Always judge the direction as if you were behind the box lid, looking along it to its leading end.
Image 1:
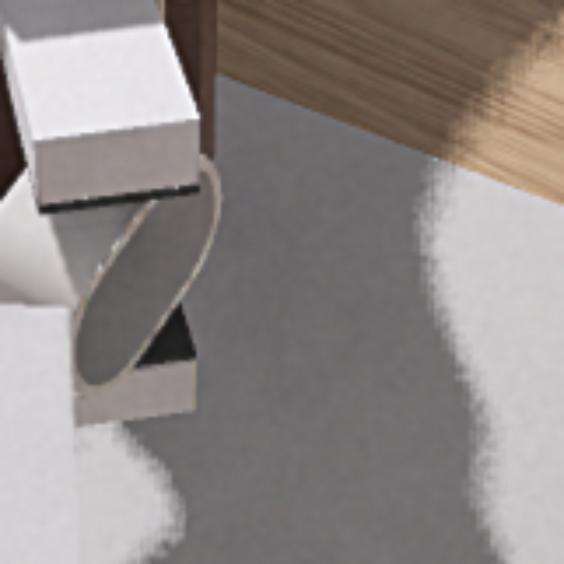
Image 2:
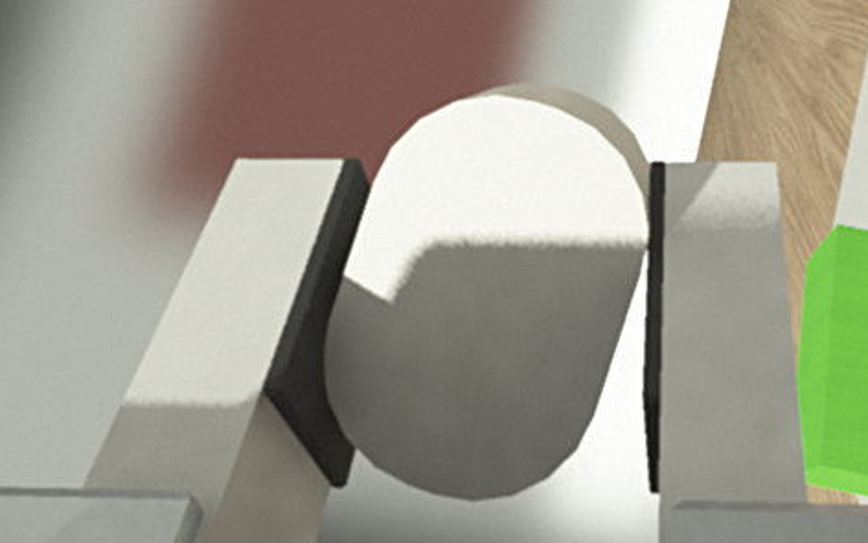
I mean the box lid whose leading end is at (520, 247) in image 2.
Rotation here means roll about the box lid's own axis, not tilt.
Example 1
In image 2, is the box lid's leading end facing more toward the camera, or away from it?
away
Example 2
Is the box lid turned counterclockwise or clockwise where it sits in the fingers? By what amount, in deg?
clockwise, 18°
